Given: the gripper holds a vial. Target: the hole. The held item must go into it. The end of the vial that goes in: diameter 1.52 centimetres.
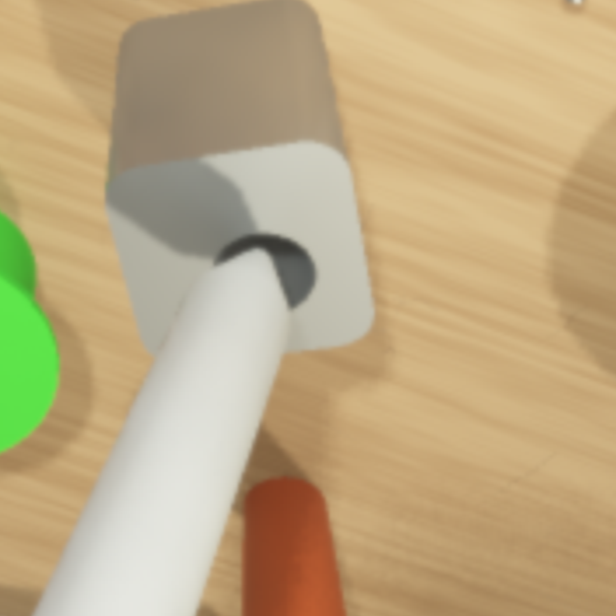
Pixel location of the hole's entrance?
(263, 275)

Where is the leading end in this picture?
(258, 260)

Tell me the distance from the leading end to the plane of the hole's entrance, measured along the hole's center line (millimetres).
0.7 mm

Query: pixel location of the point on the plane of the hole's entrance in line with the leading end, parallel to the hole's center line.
(258, 257)

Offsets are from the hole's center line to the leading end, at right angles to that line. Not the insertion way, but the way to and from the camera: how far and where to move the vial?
3.5 mm farther from the camera

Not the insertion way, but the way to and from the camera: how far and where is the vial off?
3.5 mm too close to the camera

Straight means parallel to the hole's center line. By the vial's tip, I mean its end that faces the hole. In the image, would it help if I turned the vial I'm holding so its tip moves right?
No

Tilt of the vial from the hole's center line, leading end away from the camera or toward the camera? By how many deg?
away, 5.3°

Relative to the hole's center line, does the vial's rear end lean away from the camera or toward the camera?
toward
